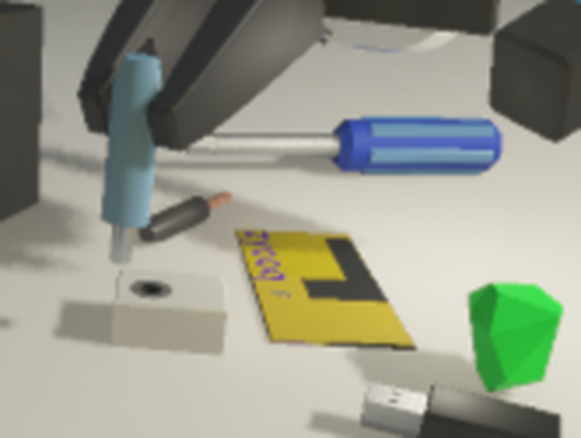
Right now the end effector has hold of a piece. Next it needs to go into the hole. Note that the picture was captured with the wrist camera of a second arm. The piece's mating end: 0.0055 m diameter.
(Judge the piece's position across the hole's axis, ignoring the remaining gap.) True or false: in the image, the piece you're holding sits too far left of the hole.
True
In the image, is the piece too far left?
Yes
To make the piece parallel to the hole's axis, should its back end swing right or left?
left
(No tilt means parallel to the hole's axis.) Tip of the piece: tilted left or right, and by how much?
Left by 2.3°
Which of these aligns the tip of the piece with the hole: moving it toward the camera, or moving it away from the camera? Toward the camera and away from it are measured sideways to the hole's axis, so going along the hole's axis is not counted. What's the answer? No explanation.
away
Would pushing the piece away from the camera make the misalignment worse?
No
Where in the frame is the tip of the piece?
(119, 262)
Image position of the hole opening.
(151, 289)
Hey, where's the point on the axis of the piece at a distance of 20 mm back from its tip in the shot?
(128, 183)
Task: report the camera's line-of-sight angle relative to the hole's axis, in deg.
64.9 degrees
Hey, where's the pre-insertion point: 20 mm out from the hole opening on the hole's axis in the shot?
(156, 215)
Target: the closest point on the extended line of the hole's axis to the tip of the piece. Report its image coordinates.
(153, 253)
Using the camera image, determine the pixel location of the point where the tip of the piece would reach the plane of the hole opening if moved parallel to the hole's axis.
(117, 298)
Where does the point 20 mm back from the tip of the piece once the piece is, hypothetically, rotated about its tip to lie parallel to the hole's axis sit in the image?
(124, 184)
